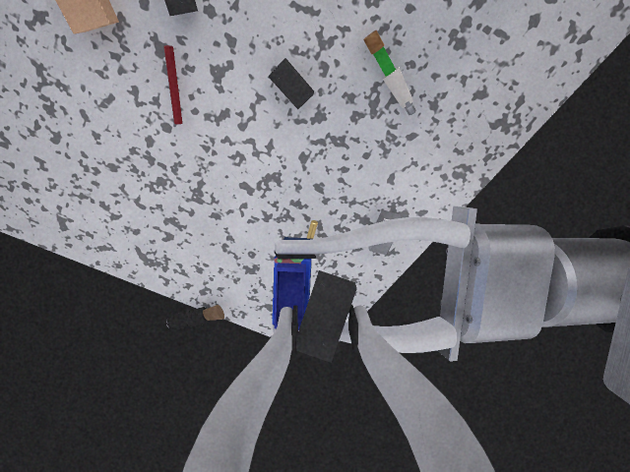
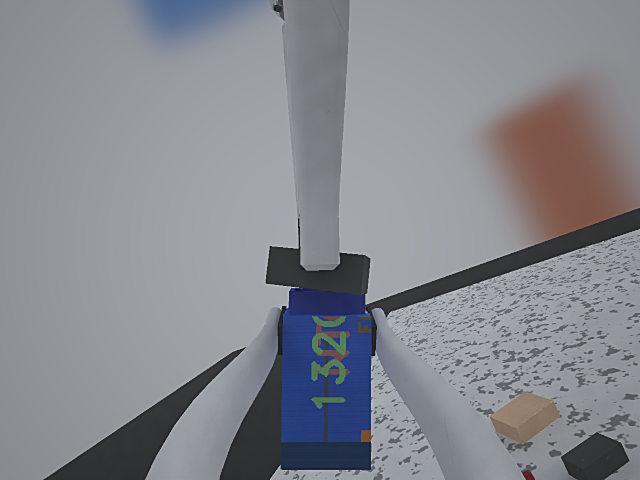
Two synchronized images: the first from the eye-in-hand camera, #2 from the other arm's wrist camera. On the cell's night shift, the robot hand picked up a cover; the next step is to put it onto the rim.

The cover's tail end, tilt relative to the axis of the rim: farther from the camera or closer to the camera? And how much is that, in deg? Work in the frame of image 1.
closer, 6°

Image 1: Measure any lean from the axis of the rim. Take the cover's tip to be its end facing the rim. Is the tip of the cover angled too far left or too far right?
Too far right

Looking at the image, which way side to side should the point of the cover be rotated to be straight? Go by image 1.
Left

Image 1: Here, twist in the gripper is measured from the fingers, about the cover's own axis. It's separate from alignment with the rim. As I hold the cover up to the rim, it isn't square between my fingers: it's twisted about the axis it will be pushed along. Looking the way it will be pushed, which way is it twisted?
Clockwise

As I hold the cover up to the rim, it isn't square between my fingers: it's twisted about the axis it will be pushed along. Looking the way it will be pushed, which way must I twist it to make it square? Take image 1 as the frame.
Counterclockwise

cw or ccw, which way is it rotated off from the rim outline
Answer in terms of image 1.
cw

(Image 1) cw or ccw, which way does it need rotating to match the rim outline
ccw

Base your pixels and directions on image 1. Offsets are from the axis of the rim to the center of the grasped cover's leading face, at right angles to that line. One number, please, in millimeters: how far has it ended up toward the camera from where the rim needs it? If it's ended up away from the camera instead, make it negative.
-3 mm

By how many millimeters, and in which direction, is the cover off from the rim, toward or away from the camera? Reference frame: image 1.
3 mm away from the camera

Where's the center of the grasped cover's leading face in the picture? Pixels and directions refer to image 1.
(325, 310)

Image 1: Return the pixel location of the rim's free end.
(289, 299)

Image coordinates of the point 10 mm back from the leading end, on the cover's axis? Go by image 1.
(324, 316)

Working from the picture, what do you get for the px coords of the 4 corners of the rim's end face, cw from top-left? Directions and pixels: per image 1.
(276, 267), (305, 268), (302, 330), (274, 328)

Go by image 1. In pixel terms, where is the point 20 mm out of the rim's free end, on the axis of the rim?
(286, 315)

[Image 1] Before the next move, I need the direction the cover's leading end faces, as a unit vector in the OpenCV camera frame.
[0.06, -0.07, 1.00]

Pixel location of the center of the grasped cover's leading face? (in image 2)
(317, 288)

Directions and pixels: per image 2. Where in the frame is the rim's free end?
(326, 290)

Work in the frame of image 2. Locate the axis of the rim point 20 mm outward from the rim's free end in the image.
(327, 243)

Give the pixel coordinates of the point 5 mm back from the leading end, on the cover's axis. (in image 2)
(319, 275)

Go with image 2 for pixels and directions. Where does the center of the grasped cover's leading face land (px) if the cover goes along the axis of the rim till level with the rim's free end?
(317, 294)

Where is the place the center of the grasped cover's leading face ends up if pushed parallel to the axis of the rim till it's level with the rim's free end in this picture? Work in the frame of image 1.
(325, 308)

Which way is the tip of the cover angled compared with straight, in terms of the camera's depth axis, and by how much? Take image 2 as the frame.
Toward the camera, 4°
